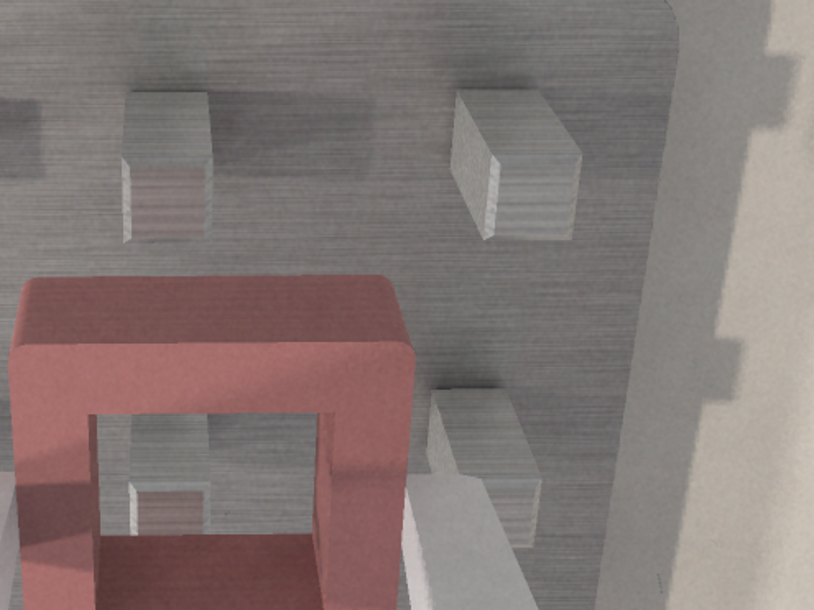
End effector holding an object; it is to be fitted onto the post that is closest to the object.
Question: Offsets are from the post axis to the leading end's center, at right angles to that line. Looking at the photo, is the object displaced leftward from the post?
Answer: No

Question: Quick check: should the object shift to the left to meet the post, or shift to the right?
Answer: It should shift to the left.

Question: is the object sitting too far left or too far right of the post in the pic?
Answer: too far right

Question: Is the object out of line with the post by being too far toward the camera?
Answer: Yes

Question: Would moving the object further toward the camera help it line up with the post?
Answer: No

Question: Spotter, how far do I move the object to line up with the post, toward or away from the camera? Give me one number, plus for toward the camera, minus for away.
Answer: -7.5 mm
